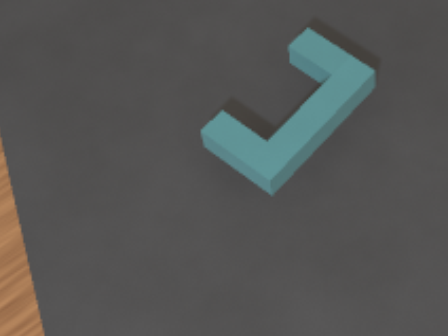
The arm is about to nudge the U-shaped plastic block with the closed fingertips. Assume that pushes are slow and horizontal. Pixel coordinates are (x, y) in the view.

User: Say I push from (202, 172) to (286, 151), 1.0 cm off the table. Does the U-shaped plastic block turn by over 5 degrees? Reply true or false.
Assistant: true
